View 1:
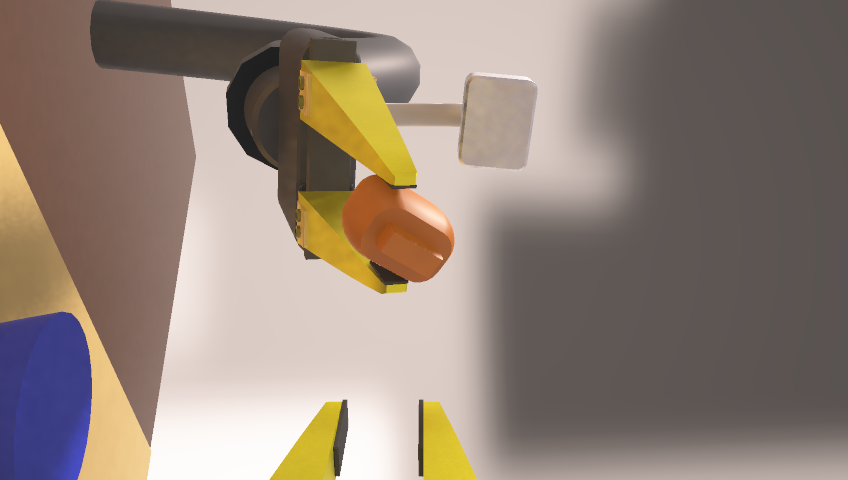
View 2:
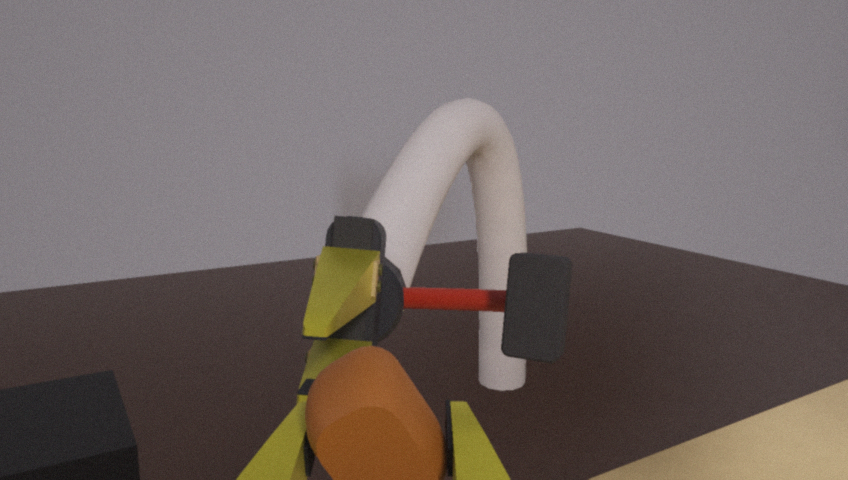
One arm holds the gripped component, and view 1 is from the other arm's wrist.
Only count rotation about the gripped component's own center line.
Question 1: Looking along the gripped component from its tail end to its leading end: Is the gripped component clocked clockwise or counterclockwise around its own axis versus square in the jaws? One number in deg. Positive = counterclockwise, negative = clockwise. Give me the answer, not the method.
31
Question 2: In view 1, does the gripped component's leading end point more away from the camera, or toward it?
toward
